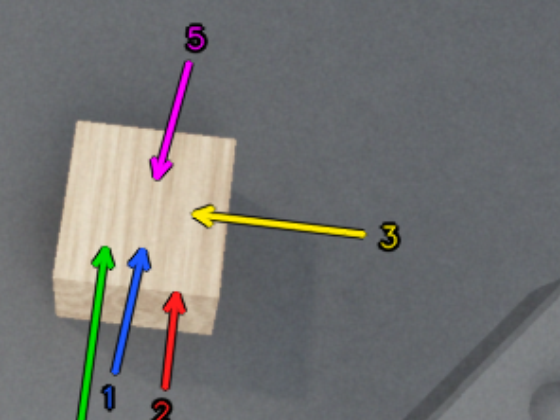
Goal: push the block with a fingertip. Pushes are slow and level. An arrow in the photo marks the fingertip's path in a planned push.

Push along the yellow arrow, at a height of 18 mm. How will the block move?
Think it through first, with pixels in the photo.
The push goes from (362, 234) to (195, 214).
In the photo, it goes mostly left.
The center of mass is at (144, 229).
The push's line passes above the center of mass.
Pushing left, above the center of mass, turns it counterclockwise.
Answer: It slides, and turns counterclockwise by about 10° (seen from above).
